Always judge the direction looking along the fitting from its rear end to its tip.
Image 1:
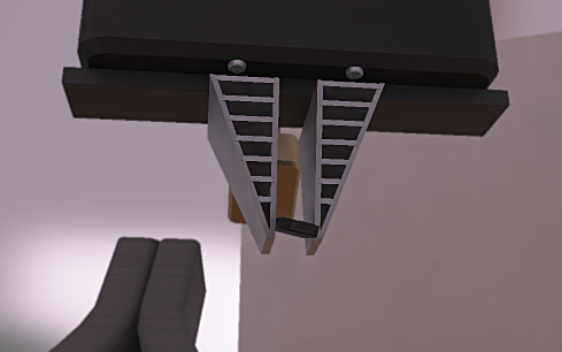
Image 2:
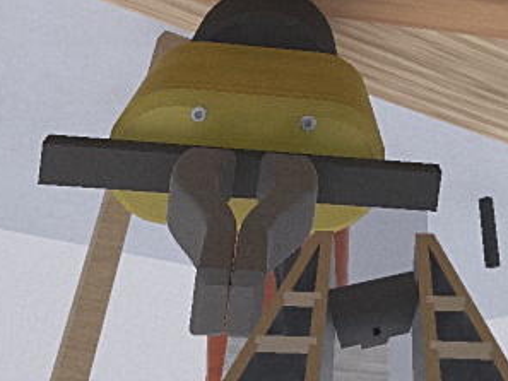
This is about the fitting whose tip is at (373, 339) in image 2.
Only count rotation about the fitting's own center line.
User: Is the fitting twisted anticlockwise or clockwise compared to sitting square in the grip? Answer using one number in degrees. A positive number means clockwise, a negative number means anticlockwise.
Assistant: -12
